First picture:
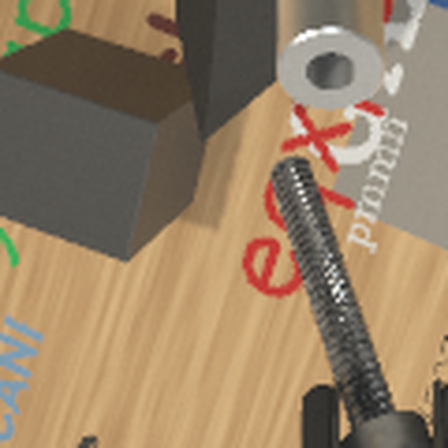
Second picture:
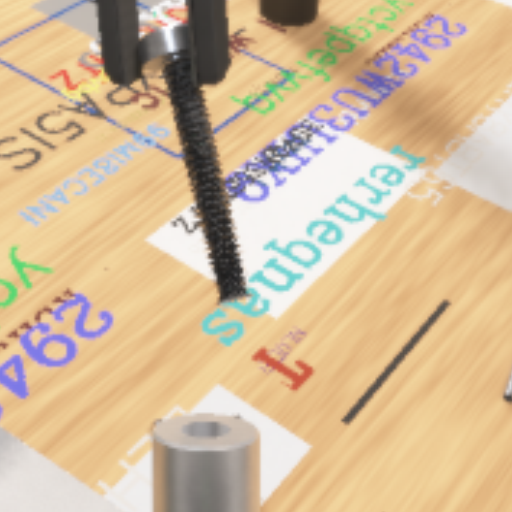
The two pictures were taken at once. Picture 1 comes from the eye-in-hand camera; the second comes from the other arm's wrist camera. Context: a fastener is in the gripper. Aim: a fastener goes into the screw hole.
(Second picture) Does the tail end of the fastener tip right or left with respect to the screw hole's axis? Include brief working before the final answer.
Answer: Tip at (235, 301)
30 mm back along its center line: (181, 72)
If it were straight, that would be at (234, 59)
The difference has a component of 53.8 px left
At about 7.86 px/mm, that's 53.8 / 7.86 = 6.8 mm
Its tail end leans asin(6.8 / 30) = 13° that way, so its tip points right
Answer: Left
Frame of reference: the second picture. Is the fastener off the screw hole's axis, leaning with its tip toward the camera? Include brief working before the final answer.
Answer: If it were straight, the fastener would be seen about 78° from end-on
It's seen about 91° from end-on
Its tail end leans 91 - 78 = 13° away from the camera, so its tip points toward the camera
Answer: Yes
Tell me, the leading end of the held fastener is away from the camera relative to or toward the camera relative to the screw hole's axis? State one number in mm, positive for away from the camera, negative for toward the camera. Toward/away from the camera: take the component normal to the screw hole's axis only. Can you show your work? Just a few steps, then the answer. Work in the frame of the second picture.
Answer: The second picture: tip at (235, 301), screw hole at (205, 429)
The first picture: tip at (289, 168), screw hole at (331, 71)
Let g be the gap along the axis, d the offset away from the second picture's camera, and s the offset to the right in the second picture
s ≈ 3.8 mm
In the second picture it looks 15.3 mm out along the axis: 0.95 g + 0.31 d = 15.3
In the first picture it looks 10.6 mm out along the axis: 0.7 g + 0.67 d + 0.25 s = 10.6
Solving: g = 17.3 mm, d = -3.7 mm
Answer: -3.7
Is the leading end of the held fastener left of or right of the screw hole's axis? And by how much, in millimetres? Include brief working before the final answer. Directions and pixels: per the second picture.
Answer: Tip at (235, 301), screw hole at (205, 429)
Gap along the axis ≈ 17.4 mm
Pushed straight in, it lands at (235, 439)
Its miss has a component of 30.0 px right
Scale that way ≈ 7.87 px/mm
Offset = 30.0 / 7.87 = 3.8 mm
Answer: 3.8 mm right
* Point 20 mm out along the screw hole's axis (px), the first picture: (332, 198)
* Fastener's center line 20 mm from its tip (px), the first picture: (342, 328)
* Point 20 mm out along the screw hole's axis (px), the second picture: (204, 274)
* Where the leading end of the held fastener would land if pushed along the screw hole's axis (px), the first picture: (292, 60)
